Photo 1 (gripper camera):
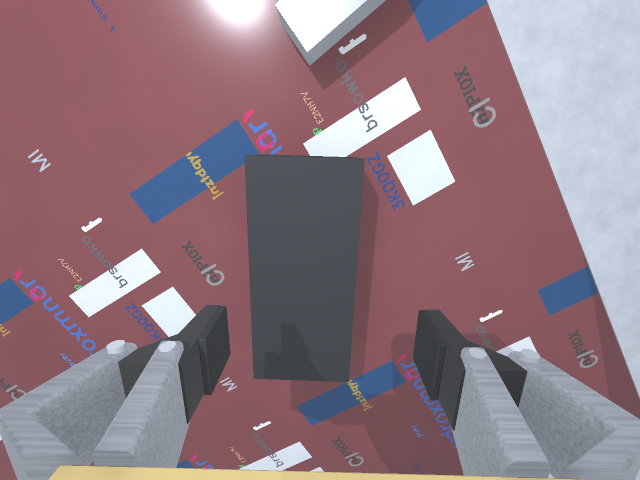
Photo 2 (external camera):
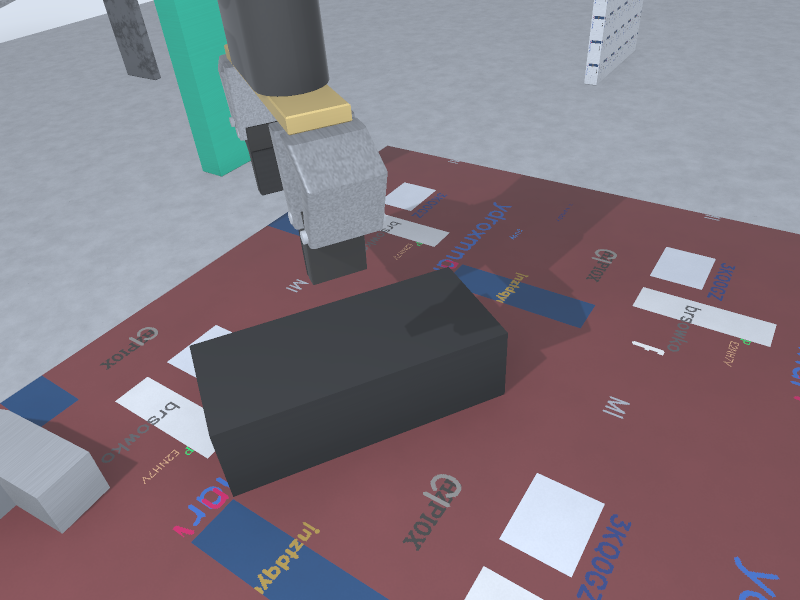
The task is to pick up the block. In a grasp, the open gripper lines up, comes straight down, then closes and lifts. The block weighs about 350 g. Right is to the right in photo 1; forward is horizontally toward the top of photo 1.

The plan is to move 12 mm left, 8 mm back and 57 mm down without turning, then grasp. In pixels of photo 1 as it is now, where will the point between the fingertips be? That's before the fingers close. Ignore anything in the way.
(301, 287)

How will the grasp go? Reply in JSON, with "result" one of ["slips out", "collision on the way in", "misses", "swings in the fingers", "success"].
{"result": "misses"}

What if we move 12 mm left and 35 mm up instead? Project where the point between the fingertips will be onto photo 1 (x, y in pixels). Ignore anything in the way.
(277, 403)

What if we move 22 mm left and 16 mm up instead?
(258, 359)

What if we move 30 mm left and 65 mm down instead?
(273, 268)
